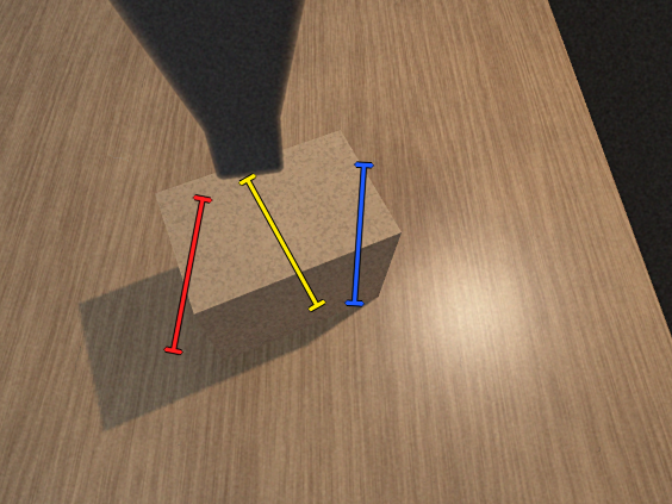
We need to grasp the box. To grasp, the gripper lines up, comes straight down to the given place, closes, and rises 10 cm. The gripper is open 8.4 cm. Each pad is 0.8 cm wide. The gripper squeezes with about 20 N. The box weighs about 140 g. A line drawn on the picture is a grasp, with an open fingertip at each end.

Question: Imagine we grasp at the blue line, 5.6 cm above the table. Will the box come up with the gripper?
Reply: No
